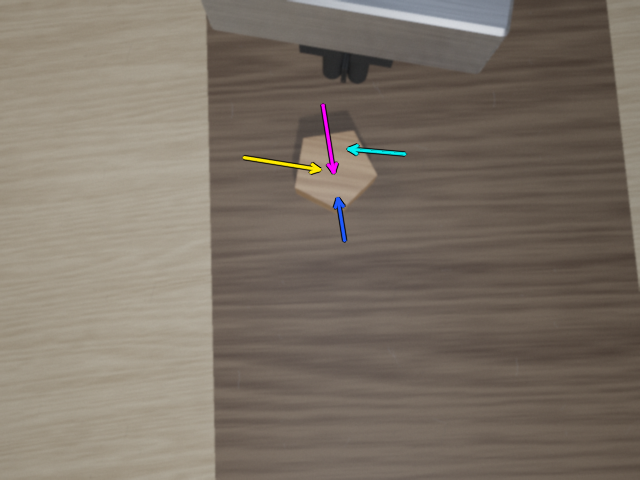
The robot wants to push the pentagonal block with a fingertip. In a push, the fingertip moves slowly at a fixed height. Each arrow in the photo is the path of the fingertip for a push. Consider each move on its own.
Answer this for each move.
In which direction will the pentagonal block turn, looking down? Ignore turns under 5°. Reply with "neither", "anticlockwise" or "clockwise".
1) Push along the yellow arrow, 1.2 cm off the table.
neither
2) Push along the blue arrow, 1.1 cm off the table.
neither
